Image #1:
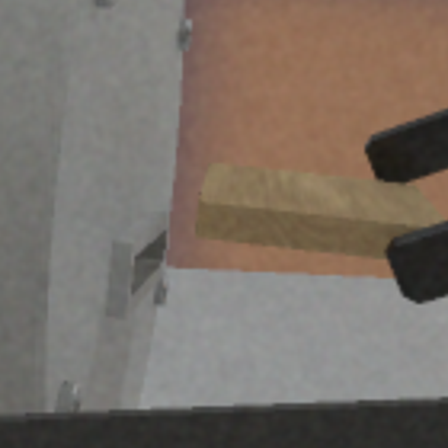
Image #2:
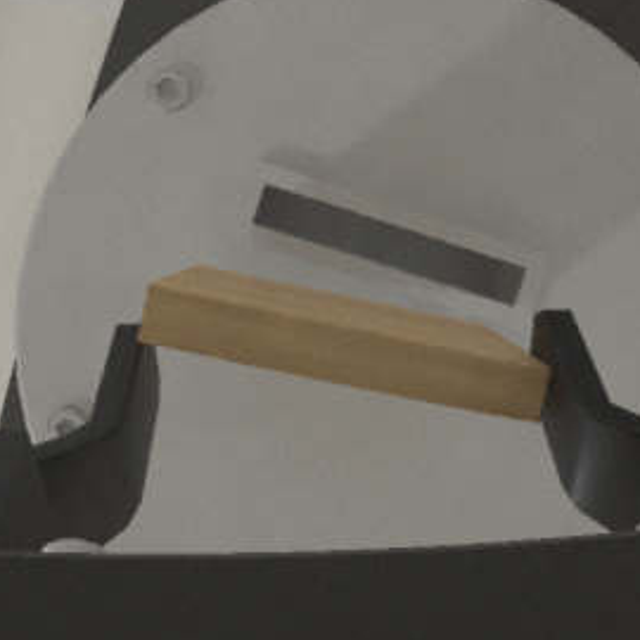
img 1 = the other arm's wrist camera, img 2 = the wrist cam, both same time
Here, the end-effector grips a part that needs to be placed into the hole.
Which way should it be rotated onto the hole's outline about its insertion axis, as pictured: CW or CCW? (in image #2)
CW
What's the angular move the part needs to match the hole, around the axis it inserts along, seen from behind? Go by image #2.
5.7 degrees clockwise
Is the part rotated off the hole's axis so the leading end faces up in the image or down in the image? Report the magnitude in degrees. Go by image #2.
Down, 1.5°
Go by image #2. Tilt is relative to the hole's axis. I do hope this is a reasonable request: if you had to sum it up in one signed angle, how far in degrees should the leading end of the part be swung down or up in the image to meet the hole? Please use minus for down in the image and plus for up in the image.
+1.5°
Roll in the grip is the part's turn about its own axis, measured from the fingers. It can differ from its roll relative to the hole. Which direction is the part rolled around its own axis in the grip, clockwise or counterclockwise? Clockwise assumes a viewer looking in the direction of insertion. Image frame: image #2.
Clockwise
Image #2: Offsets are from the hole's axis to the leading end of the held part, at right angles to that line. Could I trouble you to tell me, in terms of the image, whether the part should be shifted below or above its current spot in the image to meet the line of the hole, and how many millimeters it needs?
Above, 9.4 mm
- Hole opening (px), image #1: (151, 259)
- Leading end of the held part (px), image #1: (202, 195)
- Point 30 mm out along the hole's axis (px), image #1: (321, 278)
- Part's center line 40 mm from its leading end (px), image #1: (426, 220)
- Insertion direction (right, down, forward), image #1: [-0.98, -0.09, 0.16]
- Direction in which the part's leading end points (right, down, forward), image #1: [-0.99, -0.10, 0.11]
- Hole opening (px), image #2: (392, 246)
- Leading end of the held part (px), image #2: (337, 314)
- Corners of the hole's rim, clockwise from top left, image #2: (264, 182), (526, 268), (514, 307), (251, 223)
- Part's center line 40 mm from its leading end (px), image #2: (346, 355)
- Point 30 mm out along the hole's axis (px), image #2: (423, 259)
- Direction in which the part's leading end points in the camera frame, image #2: [-0.02, -0.06, 1.00]
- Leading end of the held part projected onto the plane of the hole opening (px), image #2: (334, 308)
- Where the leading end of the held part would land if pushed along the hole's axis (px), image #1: (161, 191)
